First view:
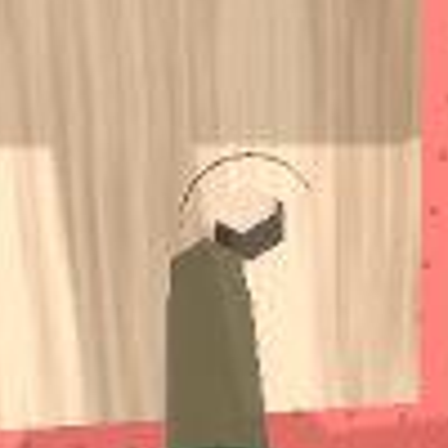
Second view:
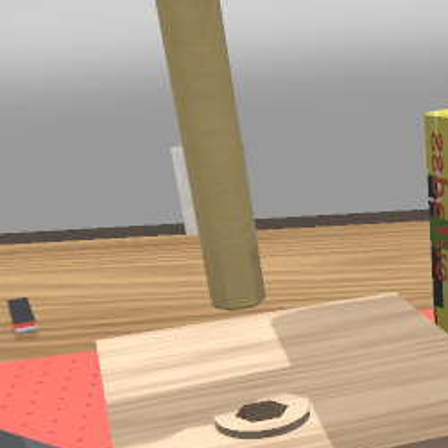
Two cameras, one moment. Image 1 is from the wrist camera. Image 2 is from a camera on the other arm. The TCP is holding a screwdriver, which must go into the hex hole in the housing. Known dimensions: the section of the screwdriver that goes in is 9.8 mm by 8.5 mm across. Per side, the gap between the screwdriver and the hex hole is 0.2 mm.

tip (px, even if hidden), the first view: (207, 275)
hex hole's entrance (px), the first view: (249, 223)
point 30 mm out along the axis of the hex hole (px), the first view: (272, 306)
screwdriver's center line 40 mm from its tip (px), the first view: (215, 412)
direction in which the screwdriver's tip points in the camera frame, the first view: [-0.01, -0.46, 0.89]
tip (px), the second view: (239, 304)
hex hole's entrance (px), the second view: (261, 411)
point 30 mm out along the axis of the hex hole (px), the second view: (235, 246)
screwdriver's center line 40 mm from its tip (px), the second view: (197, 55)
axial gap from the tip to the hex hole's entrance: 18.3 mm
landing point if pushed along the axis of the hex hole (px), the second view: (254, 398)
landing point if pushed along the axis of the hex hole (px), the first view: (197, 227)
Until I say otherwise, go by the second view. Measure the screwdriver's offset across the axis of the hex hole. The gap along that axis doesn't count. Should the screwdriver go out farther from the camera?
No
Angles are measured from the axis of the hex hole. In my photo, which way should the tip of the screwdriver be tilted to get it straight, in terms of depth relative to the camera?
Away from the camera
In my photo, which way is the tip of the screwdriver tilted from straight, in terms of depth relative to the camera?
Toward the camera
